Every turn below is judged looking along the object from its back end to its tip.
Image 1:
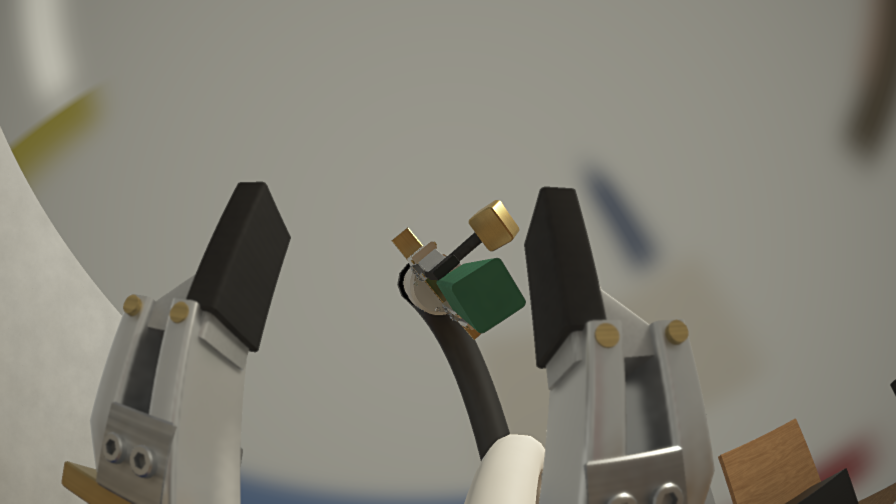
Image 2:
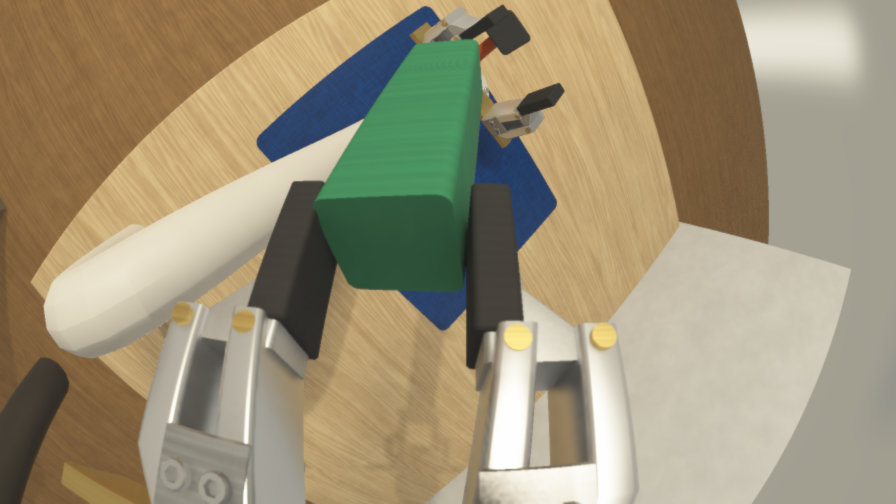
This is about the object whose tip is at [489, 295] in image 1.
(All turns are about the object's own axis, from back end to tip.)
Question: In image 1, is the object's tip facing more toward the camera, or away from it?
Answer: toward
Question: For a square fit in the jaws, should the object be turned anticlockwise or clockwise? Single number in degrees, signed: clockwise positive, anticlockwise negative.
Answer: +8
